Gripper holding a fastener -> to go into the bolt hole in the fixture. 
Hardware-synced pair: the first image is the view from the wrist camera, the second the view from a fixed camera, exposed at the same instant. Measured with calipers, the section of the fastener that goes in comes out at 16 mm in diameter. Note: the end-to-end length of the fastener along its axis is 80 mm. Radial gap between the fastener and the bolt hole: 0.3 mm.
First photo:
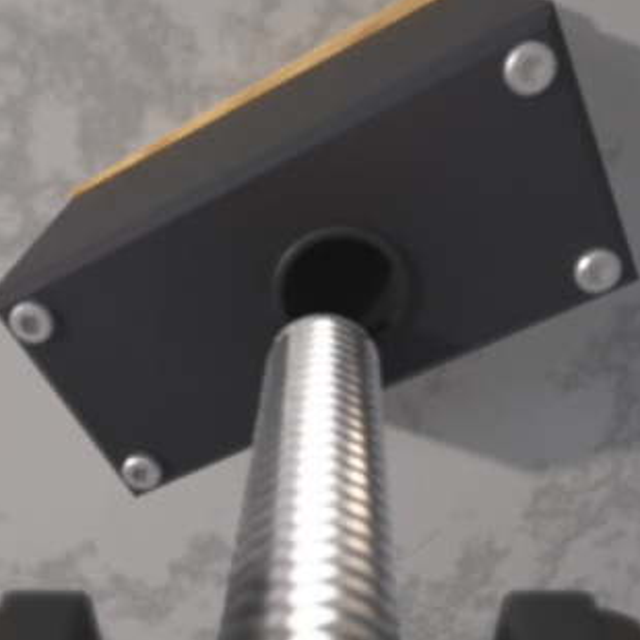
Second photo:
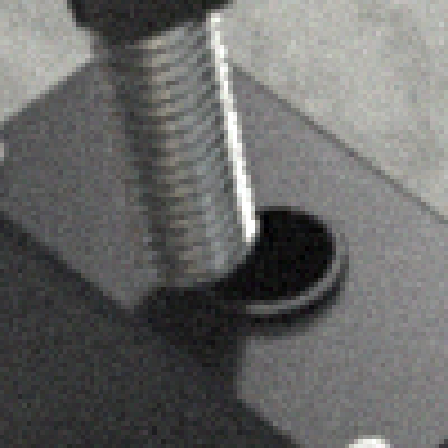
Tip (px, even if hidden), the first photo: x=323, y=363
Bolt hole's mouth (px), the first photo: x=340, y=294
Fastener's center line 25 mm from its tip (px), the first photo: x=318, y=462
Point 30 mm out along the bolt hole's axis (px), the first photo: x=353, y=401
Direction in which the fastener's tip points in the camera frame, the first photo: [0.05, -0.51, 0.86]
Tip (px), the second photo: x=192, y=244
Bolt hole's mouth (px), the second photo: x=270, y=255
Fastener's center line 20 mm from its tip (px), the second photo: x=170, y=121
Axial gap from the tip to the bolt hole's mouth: 3.2 mm
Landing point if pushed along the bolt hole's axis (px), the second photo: x=195, y=262
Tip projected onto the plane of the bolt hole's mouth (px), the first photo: x=323, y=353
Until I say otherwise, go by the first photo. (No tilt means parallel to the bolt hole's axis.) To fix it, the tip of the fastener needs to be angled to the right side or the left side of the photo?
It needs to be angled to the left side.
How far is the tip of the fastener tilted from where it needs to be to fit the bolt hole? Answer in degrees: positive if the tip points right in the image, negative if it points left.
+3°
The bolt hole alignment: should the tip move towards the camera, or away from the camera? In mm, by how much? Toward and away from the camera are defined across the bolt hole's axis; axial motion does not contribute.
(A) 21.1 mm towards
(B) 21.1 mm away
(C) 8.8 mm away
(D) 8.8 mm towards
D
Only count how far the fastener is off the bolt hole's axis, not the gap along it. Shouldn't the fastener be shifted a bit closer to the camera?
Yes
